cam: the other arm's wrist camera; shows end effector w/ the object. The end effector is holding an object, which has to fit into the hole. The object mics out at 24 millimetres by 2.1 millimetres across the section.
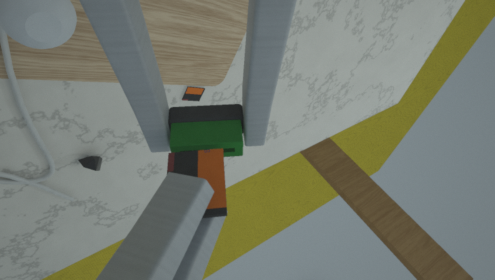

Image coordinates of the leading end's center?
(196, 151)
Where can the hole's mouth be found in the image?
(207, 151)
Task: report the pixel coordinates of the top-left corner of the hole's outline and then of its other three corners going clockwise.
(179, 151), (234, 147), (234, 151), (180, 155)
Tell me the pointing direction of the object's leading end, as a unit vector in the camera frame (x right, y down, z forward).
[-0.10, -0.76, 0.64]
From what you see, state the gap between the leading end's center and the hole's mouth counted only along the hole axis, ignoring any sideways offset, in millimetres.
1 mm
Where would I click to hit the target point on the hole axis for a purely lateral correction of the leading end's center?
(207, 154)
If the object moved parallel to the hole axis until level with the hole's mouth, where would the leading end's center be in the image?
(196, 149)
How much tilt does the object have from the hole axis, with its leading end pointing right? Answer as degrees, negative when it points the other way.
0.0
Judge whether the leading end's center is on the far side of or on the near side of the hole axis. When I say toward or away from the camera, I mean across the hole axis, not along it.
Near side
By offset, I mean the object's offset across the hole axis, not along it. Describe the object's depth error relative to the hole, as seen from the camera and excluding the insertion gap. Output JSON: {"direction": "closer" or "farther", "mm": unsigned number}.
{"direction": "closer", "mm": 2}
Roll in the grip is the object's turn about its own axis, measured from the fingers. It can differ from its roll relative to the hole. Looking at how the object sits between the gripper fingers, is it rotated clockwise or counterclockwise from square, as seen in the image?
Clockwise
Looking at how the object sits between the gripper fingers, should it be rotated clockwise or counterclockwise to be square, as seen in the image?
Counterclockwise
